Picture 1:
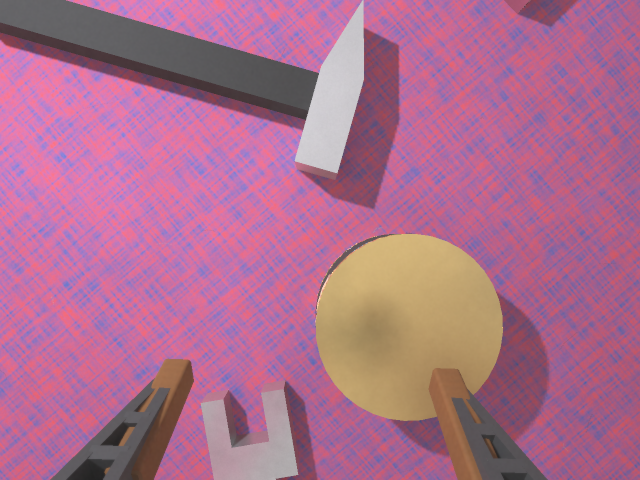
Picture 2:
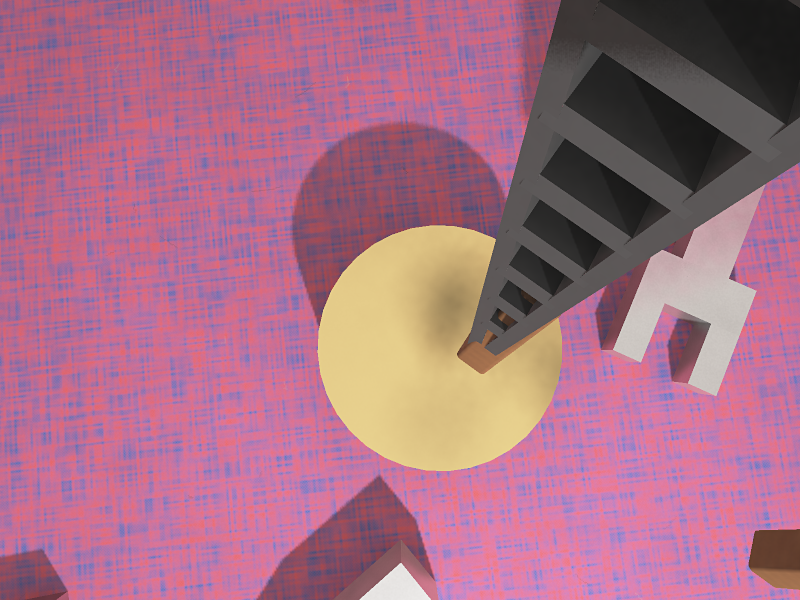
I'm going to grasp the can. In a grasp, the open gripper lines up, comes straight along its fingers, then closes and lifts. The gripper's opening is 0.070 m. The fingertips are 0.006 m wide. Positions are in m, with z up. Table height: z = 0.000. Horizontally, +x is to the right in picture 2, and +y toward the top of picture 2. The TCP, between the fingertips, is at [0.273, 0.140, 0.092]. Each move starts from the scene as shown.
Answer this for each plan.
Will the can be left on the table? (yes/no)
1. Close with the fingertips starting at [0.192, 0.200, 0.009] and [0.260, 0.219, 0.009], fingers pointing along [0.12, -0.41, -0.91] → yes
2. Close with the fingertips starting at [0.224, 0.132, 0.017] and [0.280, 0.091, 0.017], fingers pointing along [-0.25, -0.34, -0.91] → yes
